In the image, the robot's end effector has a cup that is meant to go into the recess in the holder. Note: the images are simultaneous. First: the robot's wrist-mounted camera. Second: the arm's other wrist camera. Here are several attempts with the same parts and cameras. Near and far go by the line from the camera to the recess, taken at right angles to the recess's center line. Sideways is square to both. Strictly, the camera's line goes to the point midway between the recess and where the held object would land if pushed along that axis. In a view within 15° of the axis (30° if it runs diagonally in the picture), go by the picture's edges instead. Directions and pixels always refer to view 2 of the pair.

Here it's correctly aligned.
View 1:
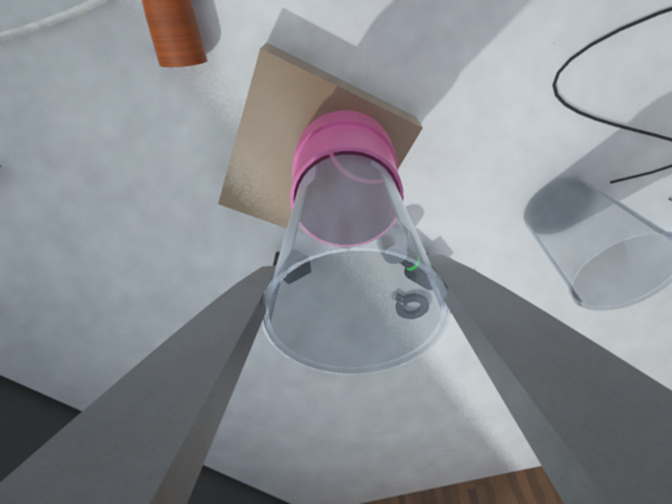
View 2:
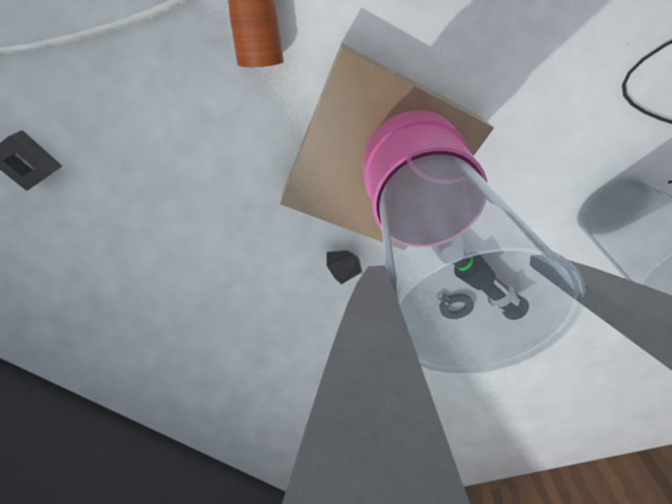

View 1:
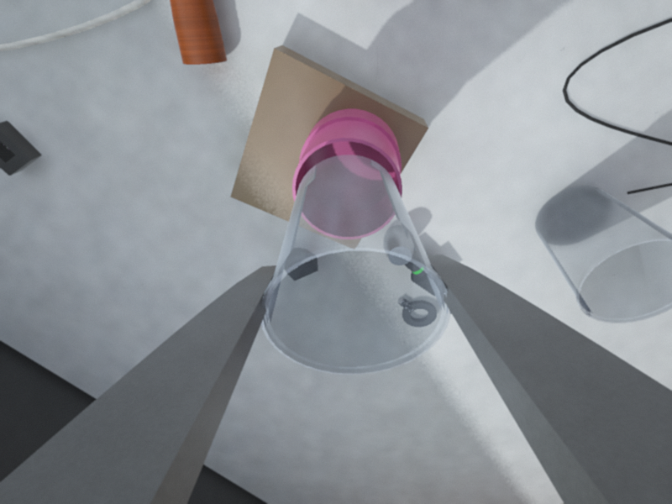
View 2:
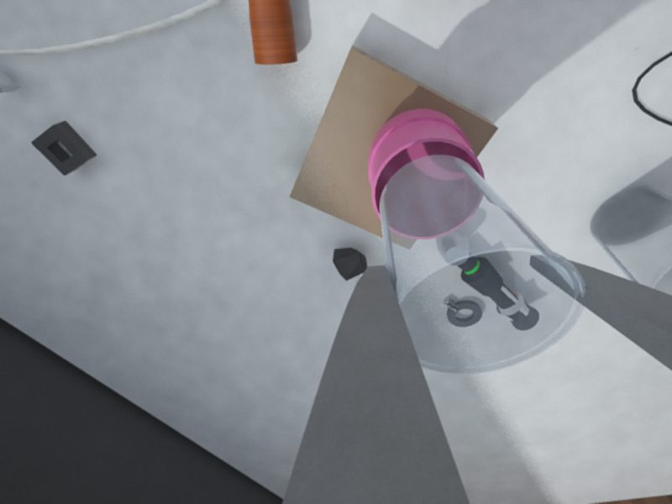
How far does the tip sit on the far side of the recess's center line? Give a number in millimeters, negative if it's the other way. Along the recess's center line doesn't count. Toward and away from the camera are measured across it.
1.7
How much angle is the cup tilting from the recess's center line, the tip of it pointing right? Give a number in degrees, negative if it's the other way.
-3
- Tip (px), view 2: [429, 203]
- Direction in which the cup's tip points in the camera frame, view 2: [-0.01, -0.62, 0.78]
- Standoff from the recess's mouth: 8.5 mm
